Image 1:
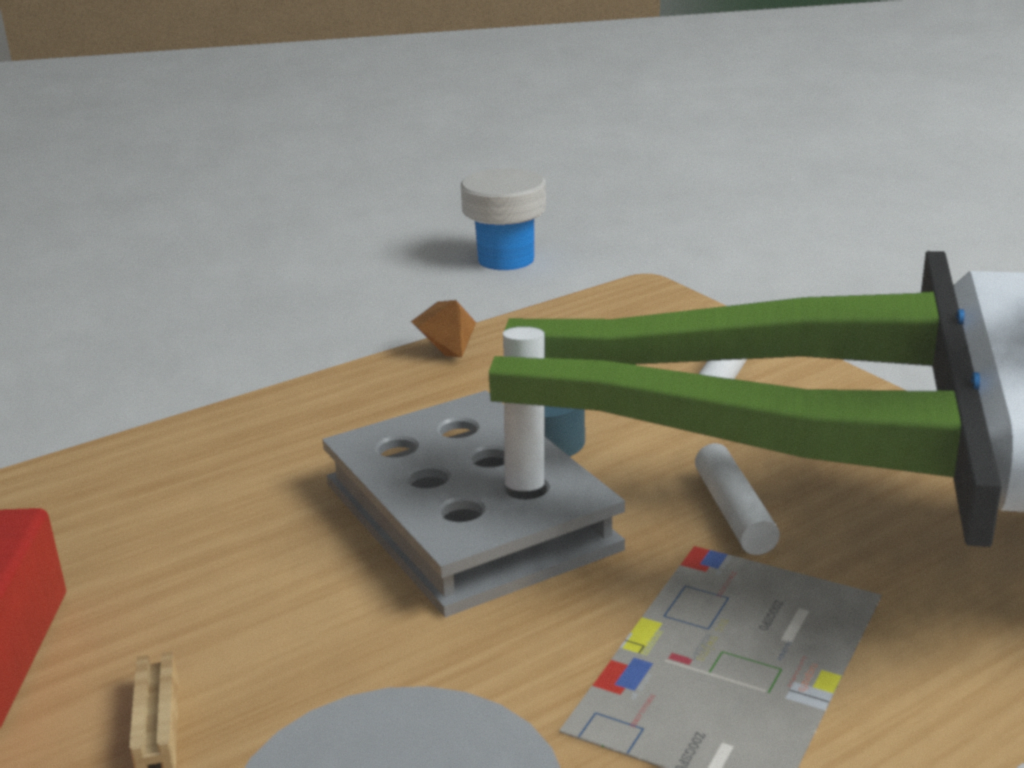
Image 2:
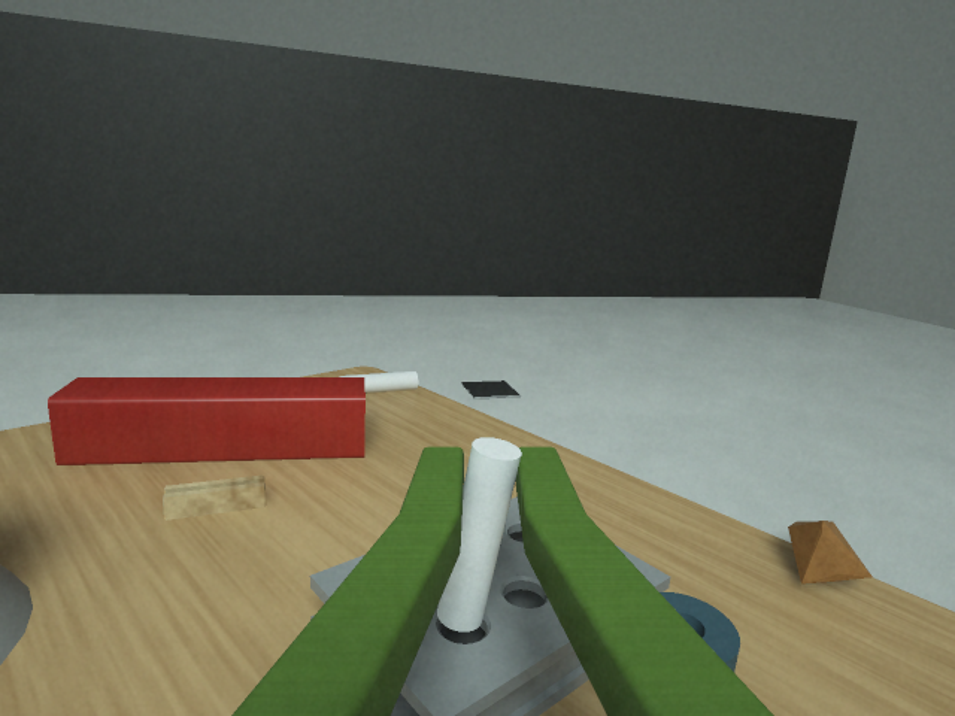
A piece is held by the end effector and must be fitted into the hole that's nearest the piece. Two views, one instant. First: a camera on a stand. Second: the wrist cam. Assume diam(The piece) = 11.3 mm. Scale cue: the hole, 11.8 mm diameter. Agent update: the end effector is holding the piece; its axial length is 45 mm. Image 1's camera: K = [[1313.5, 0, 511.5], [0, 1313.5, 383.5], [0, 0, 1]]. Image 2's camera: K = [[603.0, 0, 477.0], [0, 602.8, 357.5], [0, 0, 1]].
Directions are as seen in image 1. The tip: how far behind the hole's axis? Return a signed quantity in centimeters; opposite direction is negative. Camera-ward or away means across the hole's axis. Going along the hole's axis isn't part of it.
-0.10
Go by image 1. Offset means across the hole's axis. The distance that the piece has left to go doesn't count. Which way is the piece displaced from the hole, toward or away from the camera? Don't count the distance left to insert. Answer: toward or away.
toward
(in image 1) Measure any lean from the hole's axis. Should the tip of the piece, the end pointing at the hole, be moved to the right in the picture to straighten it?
Yes
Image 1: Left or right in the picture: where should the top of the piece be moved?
Left
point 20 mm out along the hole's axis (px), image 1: [524, 426]
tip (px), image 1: [524, 482]
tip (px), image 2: [459, 615]
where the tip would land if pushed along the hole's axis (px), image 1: [524, 489]
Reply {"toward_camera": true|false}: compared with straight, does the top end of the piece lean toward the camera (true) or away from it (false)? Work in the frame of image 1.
{"toward_camera": false}
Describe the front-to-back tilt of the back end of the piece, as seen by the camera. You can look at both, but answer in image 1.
Leaning away from the camera
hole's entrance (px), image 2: [463, 624]
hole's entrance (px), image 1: [526, 487]
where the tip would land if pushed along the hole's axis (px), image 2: [459, 622]
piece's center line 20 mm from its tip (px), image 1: [524, 417]
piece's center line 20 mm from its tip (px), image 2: [475, 544]
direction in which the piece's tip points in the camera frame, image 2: [-0.19, 0.94, 0.27]
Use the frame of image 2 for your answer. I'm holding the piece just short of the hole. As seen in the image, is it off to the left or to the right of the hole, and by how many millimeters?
To the left, 1.1 mm
